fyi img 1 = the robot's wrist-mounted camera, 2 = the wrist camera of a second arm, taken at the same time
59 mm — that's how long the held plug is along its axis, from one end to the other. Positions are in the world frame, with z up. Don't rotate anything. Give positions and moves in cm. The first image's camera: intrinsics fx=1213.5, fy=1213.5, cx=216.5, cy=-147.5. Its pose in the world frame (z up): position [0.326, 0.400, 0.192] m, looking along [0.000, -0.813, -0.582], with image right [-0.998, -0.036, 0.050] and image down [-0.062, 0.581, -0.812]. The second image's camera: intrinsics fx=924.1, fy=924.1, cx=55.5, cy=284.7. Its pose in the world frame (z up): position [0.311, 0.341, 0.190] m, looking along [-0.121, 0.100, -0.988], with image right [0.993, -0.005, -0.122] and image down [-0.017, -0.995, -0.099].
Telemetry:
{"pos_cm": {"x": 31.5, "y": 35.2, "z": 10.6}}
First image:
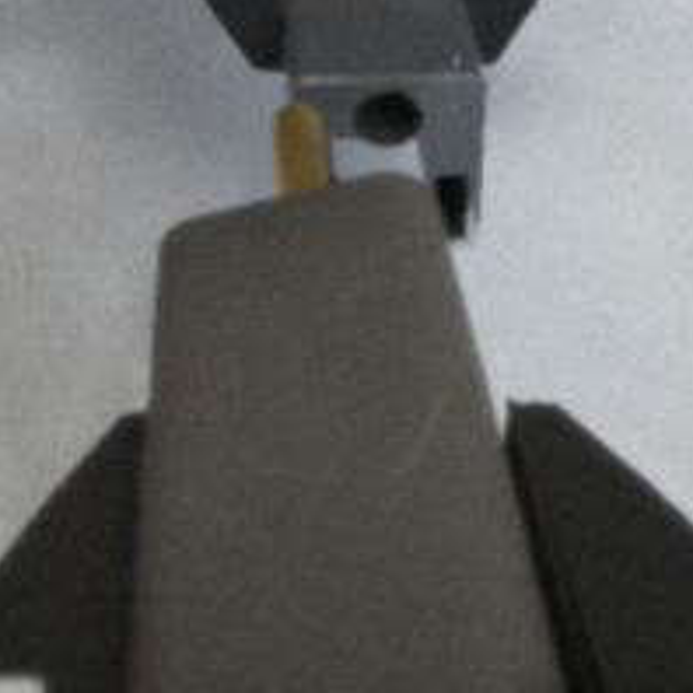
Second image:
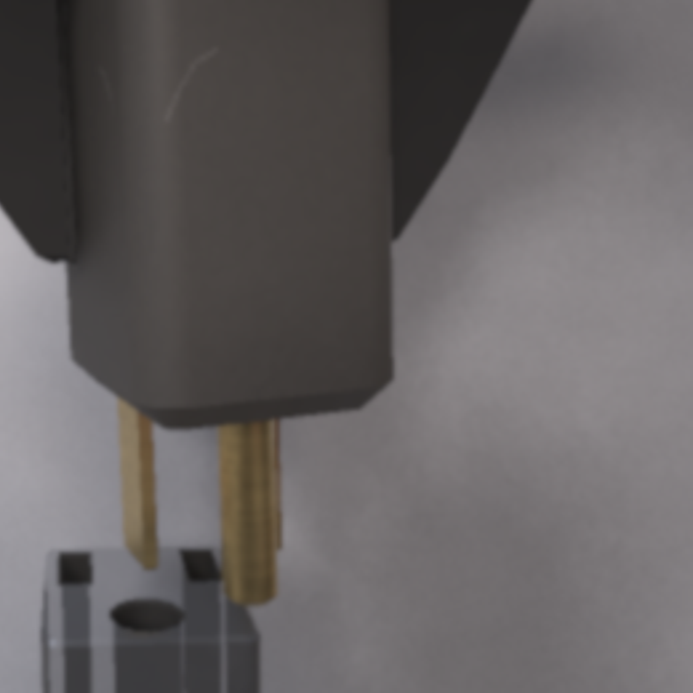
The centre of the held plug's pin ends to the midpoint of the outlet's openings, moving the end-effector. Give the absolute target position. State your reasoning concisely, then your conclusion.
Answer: Now at {"x": 31.5, "y": 35.2, "z": 10.6}
Move by {"x": -0.8, "y": -0.2, "z": -0.2}
x: 31.5 - 0.8 = 30.7
y: 35.2 - 0.2 = 35.0
z: 10.6 - 0.2 = 10.4
=> {"x": 30.7, "y": 35.0, "z": 10.4}
